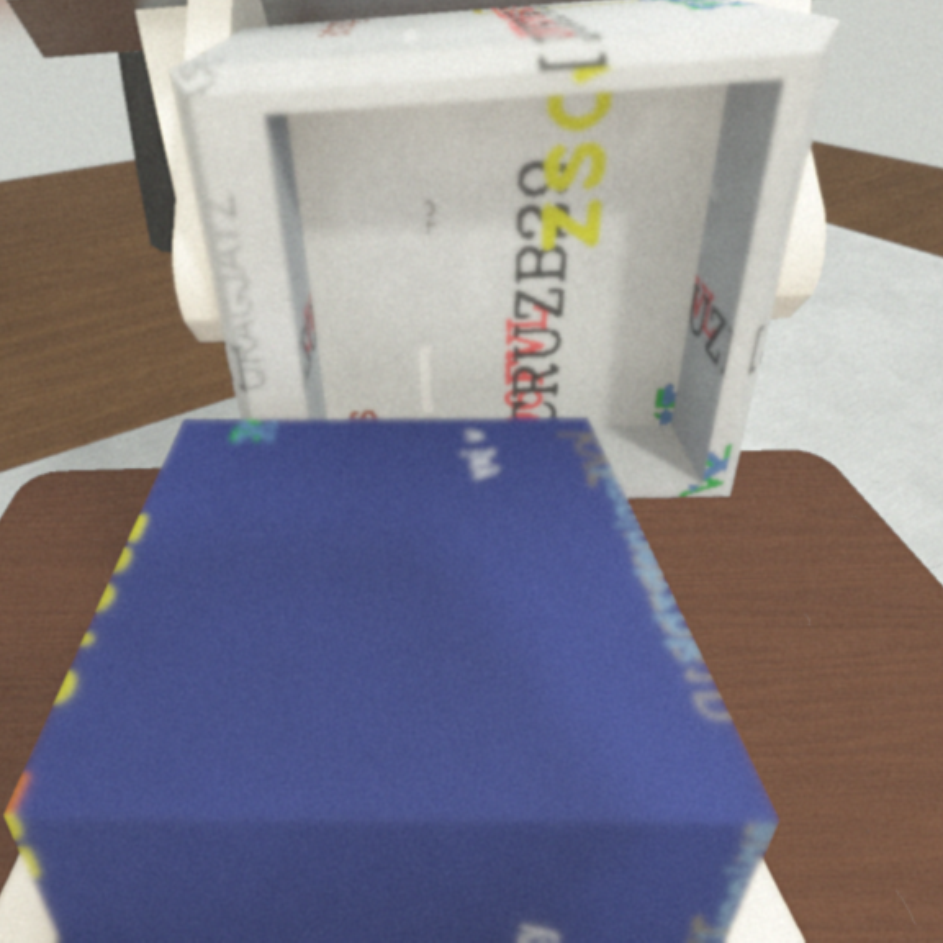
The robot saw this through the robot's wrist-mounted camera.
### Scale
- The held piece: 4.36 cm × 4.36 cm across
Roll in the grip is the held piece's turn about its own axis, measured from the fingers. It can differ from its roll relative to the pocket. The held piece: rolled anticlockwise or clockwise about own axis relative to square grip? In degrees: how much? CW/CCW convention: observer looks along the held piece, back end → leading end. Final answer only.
0 deg
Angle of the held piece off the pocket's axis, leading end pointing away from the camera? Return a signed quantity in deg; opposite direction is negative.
+3
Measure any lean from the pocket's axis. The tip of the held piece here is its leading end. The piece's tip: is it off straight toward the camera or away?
Away, by 3°.
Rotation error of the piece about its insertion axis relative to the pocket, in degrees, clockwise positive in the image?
+3
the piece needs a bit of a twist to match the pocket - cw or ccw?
ccw
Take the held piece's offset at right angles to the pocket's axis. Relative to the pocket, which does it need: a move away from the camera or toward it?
toward
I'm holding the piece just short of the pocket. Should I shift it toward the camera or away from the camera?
I should shift it toward the camera.
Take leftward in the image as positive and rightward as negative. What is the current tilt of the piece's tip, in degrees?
3°
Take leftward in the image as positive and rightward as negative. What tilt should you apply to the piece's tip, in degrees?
-3°
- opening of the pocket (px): (510, 322)
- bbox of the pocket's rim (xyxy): [263, 78, 785, 492]
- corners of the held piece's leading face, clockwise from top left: (183, 418), (587, 416), (547, 687), (226, 686)
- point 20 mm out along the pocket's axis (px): (539, 441)
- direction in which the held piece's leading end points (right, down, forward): [0.02, -0.45, 0.89]
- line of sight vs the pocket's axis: 29 deg
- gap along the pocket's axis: 5.0 mm
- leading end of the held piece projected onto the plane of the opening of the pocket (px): (386, 537)
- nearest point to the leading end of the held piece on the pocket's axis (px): (516, 346)
